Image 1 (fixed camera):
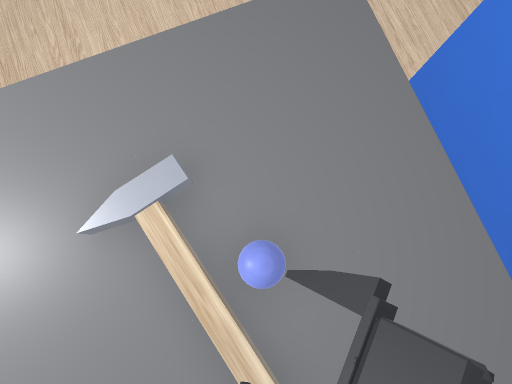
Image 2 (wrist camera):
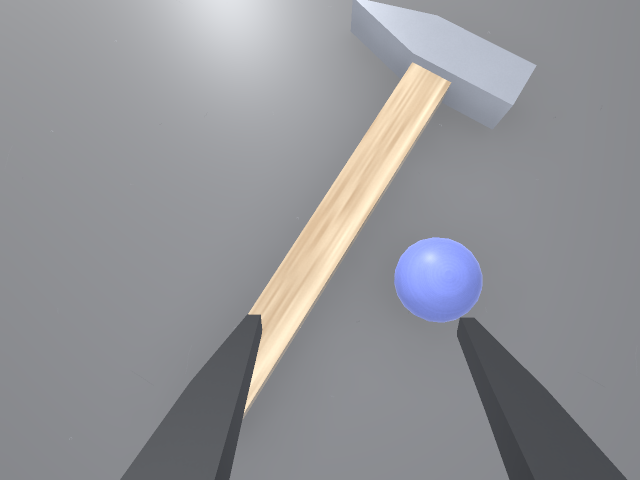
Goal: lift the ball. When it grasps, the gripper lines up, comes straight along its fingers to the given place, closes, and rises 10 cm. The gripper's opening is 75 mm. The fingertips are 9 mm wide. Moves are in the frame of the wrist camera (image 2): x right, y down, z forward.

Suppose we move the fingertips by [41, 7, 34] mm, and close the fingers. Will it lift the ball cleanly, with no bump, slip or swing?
No.
